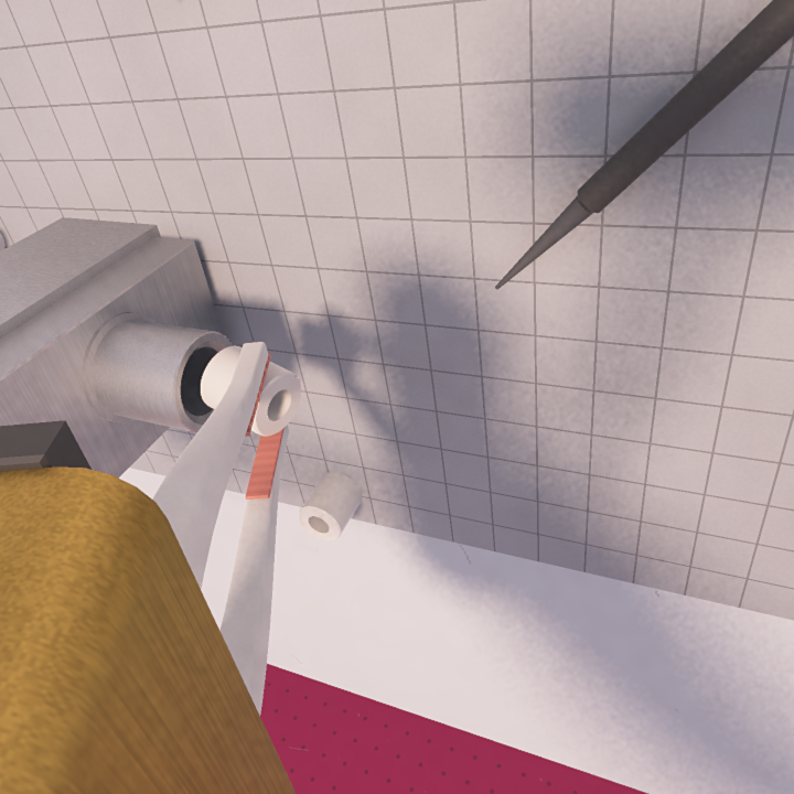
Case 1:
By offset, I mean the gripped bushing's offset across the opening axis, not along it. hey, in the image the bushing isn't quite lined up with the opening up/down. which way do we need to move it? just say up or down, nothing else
down
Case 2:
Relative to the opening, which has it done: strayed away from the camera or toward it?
away
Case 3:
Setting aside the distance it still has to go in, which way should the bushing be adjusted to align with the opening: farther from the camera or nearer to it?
Nearer
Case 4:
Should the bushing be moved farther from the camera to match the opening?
No
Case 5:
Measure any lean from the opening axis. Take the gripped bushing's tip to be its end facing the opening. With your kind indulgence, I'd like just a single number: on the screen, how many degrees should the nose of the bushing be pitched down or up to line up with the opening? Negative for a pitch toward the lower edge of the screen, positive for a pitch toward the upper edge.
-14°
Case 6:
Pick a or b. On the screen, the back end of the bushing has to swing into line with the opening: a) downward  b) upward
b
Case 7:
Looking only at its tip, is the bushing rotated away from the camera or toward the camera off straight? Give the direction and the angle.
Away from the camera, 4°
